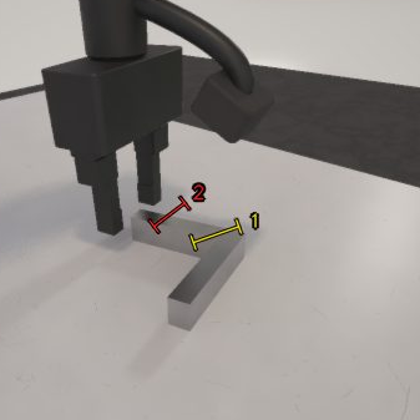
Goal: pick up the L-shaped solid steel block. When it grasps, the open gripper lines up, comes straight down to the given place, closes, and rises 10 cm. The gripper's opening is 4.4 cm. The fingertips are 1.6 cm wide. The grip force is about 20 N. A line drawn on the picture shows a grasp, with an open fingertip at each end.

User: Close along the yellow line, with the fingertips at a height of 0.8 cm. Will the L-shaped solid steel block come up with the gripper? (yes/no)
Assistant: no
